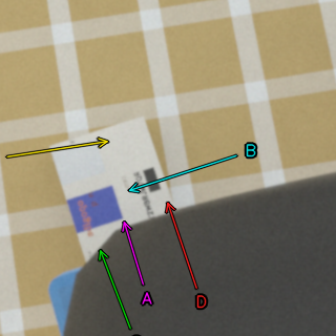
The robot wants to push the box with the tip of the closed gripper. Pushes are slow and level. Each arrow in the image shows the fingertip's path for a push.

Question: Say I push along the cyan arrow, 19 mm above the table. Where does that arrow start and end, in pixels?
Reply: From (236, 155) to (129, 190)

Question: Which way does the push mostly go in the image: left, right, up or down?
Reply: left

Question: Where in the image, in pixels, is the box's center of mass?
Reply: (116, 195)

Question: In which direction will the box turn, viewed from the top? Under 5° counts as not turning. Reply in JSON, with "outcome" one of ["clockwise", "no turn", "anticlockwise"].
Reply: {"outcome": "no turn"}
